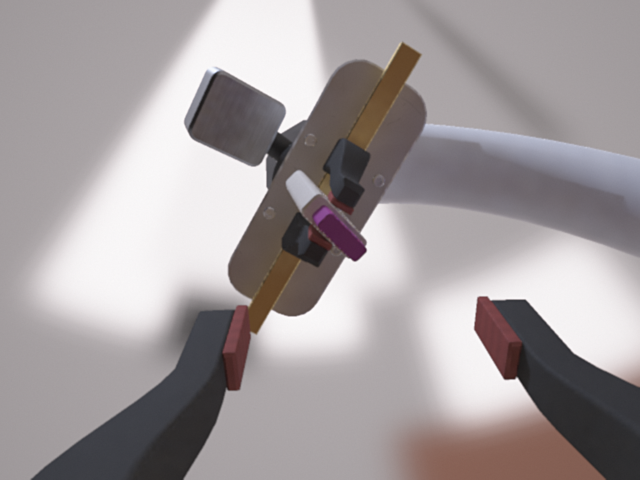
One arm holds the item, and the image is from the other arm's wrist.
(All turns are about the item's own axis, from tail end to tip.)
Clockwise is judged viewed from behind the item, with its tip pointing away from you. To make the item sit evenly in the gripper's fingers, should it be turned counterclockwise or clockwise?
Clockwise

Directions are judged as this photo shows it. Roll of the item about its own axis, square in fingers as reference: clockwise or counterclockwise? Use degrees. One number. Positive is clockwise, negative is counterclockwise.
16

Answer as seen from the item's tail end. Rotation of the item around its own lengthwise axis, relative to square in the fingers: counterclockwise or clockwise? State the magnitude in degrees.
16° counterclockwise
